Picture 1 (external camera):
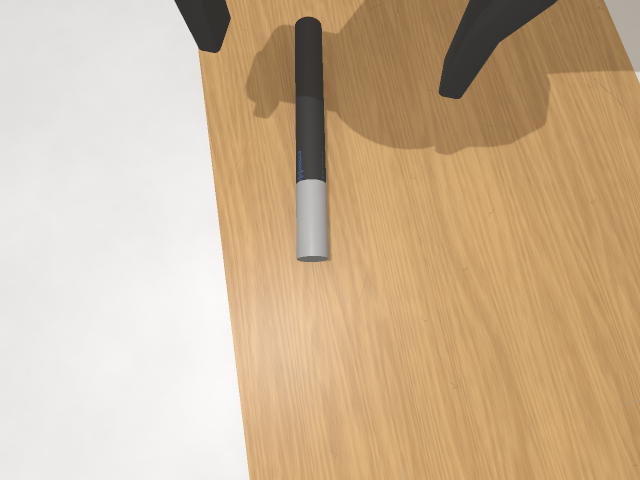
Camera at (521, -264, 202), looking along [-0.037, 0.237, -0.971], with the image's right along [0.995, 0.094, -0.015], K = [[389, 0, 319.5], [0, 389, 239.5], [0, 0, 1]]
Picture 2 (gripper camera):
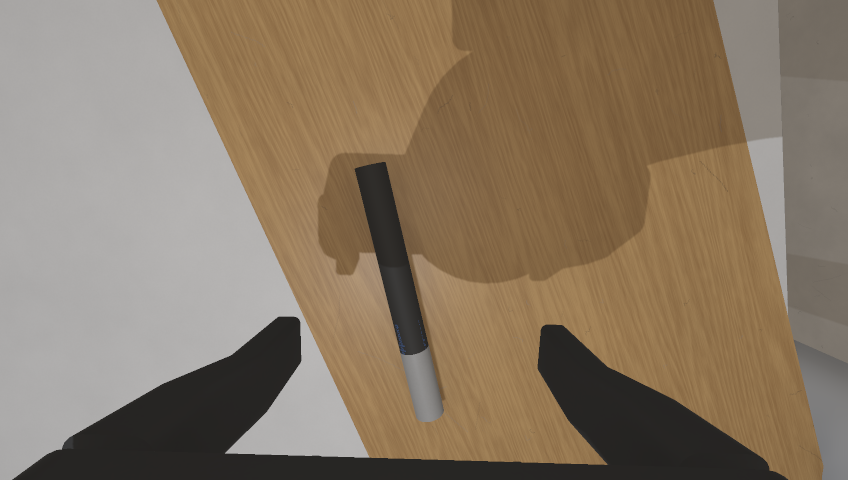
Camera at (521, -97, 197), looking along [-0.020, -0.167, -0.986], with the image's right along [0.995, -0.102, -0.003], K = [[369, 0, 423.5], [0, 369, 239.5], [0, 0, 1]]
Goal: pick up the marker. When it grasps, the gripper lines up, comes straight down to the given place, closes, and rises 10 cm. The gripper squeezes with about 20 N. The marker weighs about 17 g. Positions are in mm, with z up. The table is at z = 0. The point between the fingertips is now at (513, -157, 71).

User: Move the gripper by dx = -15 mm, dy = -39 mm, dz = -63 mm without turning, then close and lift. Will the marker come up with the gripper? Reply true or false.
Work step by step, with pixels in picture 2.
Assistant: Open fingertips: (322, 359) and (480, 364)
Their height above the table: 8 mm
Way in: clear.
The fingers overlap it by 9 mm from their tips.
Width at the pads: 18 mm
Once gripped, the pads press on it head-on.
Weight: about 17 g
Center of mass: (401, 296), 37 mm horizontally from the middle of where it's gripped
The pads can hold that.
Answer: true
